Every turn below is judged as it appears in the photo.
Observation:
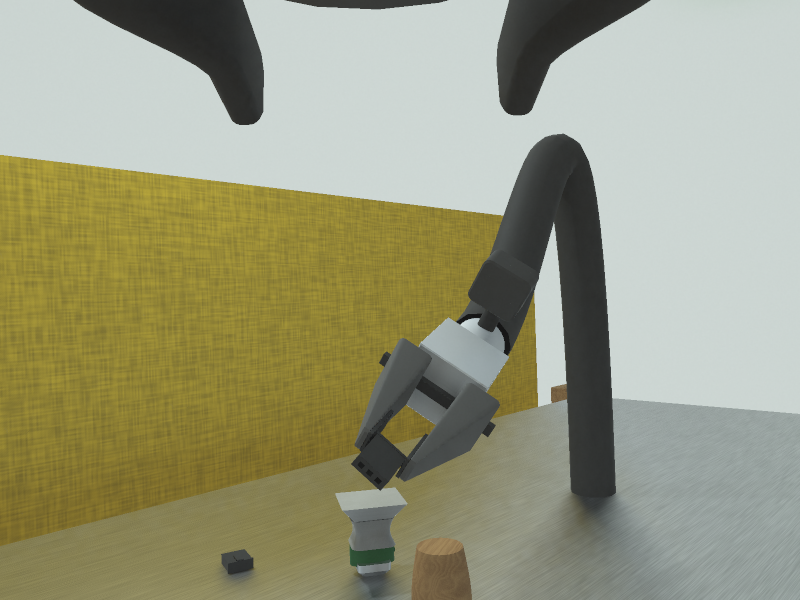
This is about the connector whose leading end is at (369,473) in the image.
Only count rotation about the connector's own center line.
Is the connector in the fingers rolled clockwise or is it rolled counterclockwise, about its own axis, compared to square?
clockwise
